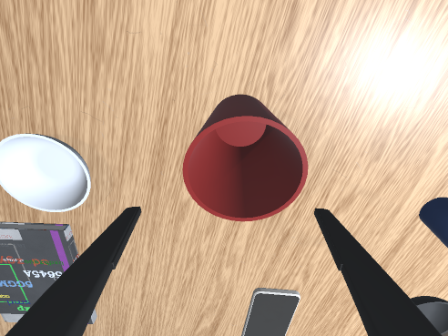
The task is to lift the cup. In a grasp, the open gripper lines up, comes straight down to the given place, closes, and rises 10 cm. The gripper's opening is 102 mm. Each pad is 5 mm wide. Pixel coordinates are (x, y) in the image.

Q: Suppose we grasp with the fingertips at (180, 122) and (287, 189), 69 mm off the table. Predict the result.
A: It's held firmly, and lifts cleanly.
